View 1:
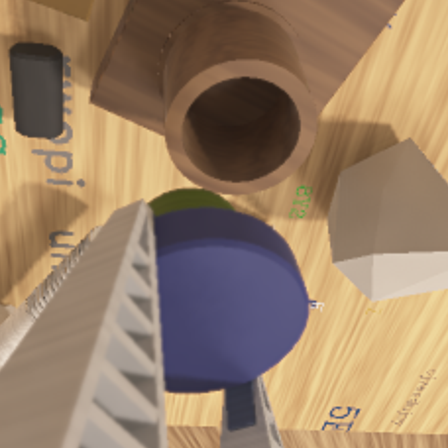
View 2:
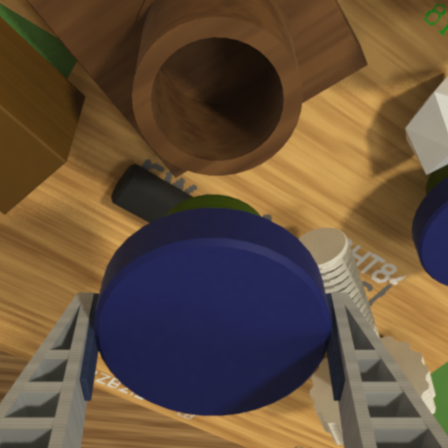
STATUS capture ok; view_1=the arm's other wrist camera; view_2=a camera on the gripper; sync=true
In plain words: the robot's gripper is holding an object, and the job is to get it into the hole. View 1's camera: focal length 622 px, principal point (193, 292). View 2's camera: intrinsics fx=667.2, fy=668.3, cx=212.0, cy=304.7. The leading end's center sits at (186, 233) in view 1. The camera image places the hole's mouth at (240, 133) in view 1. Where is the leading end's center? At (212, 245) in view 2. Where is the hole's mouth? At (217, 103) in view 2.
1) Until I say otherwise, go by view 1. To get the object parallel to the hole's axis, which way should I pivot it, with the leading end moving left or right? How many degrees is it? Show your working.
Leading end at (186, 233)
30 mm back along its center line: (201, 324)
If it were straight, that would be at (190, 329)
The difference has a component of 12.0 px right
At about 4.94 px/mm, that's 12.0 / 4.94 = 2.4 mm
Its back end leans asin(2.4 / 30) = 5° that way, so its leading end points left
So: 5 deg right
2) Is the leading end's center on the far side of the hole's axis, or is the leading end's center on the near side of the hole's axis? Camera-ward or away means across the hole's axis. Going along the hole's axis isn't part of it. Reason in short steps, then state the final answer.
View 1: leading end at (186, 233), hole at (240, 133)
View 2: leading end at (212, 245), hole at (217, 103)
Let g be the gap along the axis, d the offset away from view 1's camera, and s the offset to the right in view 1
s ≈ -16.2 mm
In view 1 it looks 20.2 mm out along the axis: 0.53 g + 0.85 d + 0.08 s = 20.2
In view 2 it looks -1.2 mm across the axis (right is positive): 0.93 d + 0.37 s = -1.2
Solving: g = 32.3 mm, d = 5.2 mm
So: Far side
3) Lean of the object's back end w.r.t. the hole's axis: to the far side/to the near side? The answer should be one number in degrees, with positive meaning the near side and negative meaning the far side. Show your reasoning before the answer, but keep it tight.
Leading end at (186, 233)
30 mm back along its center line: (201, 324)
If it were straight, that would be at (190, 329)
The difference has a component of 3.3 px to the near side
At about 3.28 px/mm, that's 3.3 / 3.28 = 1.0 mm
Its back end leans asin(1.0 / 30) = 2° that way, so its leading end points to the far side
So: 2
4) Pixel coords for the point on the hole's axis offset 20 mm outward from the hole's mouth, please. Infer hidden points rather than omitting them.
(248, 177)
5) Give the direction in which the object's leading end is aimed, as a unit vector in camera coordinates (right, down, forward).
[-0.11, -0.68, 0.73]
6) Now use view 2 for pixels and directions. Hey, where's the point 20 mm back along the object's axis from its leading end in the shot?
(212, 302)
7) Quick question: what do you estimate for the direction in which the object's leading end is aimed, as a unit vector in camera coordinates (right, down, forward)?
[0.00, -0.63, 0.77]
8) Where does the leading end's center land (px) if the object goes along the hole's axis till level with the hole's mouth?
(212, 164)
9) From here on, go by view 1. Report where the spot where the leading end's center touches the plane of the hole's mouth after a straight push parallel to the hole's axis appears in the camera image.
(183, 156)
